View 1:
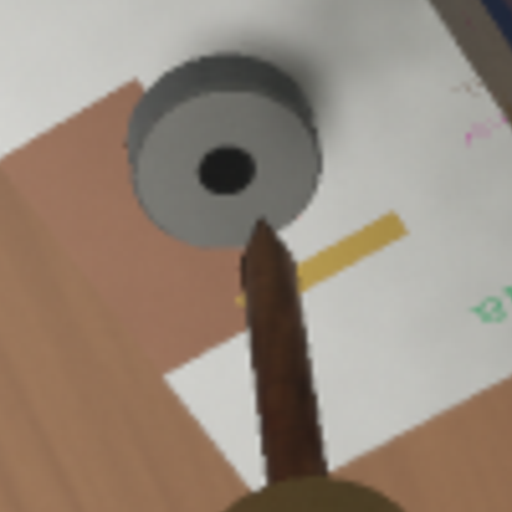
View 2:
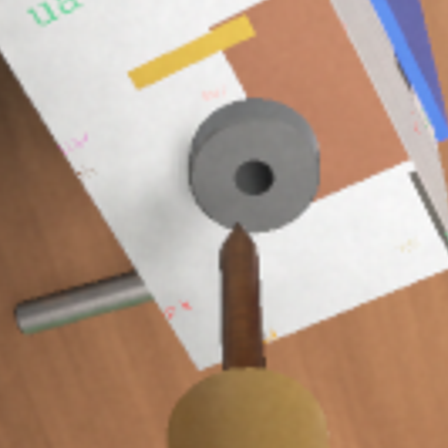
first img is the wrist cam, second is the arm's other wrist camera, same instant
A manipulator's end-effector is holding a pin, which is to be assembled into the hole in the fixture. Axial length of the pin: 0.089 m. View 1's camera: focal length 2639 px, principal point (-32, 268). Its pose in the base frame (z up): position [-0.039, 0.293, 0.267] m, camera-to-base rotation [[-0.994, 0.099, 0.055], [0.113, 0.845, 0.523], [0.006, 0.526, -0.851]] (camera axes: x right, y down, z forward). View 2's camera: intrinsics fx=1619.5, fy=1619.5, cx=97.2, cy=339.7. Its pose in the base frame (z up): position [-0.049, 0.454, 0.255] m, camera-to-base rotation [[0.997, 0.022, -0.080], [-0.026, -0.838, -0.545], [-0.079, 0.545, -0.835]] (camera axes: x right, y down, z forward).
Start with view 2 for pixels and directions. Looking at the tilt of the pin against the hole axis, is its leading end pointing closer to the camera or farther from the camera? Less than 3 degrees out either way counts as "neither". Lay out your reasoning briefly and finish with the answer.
If it were straight, the pin would be seen about 29° from end-on
It's seen about 27° from end-on
Its tail end leans 29 - 27 = 2° closer to the camera, so its leading end points farther from the camera
=> neither
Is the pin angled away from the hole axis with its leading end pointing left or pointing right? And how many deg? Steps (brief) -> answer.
Leading end at (237, 225)
30 mm back along its center line: (245, 404)
If it were straight, that would be at (235, 412)
The difference has a component of 10.5 px right
At about 12.94 px/mm, that's 10.5 / 12.94 = 0.8 mm
Its tail end leans asin(0.8 / 30) = 2° that way, so its leading end points left
=> left, 2 degrees
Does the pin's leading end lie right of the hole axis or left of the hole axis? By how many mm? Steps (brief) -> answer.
Leading end at (237, 225), hole at (254, 178)
Gap along the axis ≈ 8.0 mm
Pushed straight in, it lands at (238, 184)
Its miss has a component of 16.0 px left
Scale that way ≈ 10.33 px/mm
Offset = 16.0 / 10.33 = 1.5 mm
=> left, 1.5 mm
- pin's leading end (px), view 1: (261, 220)
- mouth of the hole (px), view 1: (226, 170)
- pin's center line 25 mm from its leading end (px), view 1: (294, 460)
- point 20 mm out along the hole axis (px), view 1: (256, 335)
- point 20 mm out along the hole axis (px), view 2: (254, 284)
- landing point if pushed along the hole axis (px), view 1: (249, 158)
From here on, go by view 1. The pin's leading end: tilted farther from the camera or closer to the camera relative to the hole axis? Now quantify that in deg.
closer, 1 degree
